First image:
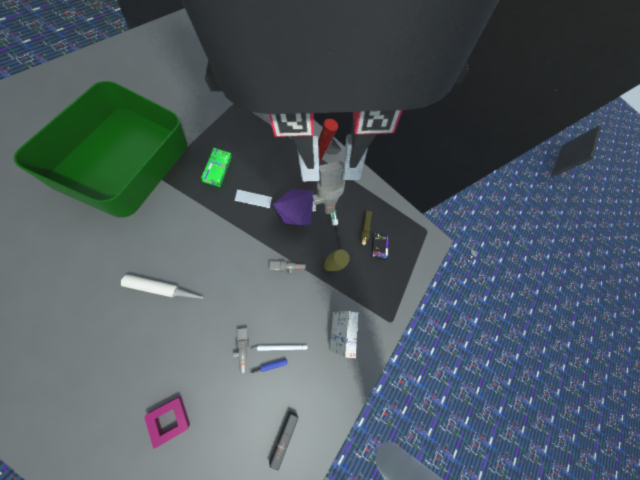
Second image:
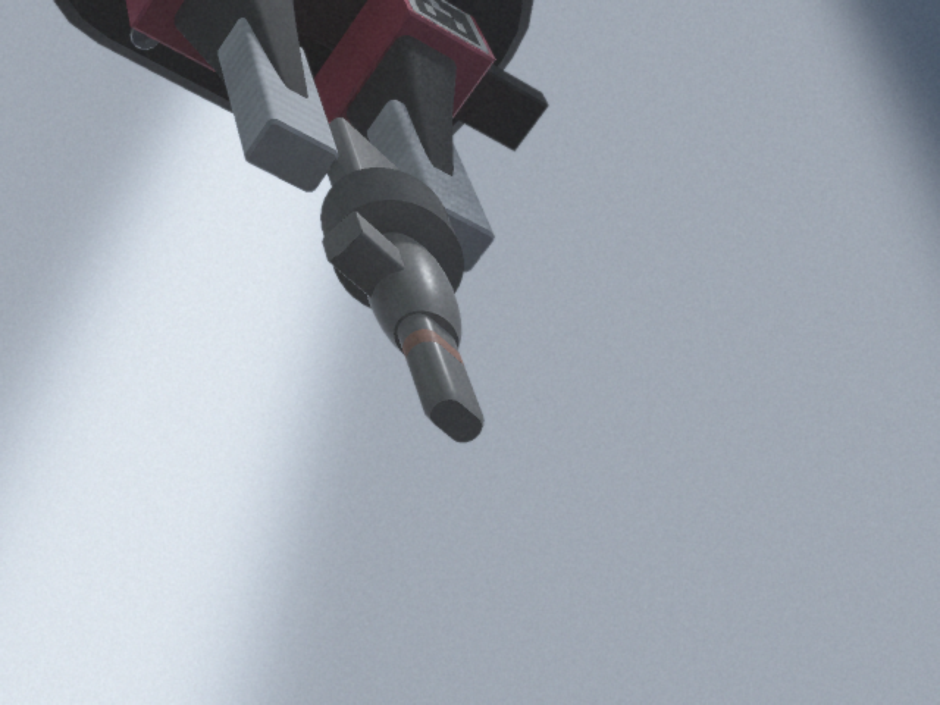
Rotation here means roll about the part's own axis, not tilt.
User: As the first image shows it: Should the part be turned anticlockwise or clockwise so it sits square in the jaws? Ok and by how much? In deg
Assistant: clockwise, 13.8°
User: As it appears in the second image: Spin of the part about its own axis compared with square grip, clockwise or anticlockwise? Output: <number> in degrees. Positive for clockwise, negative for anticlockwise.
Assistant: +13.8
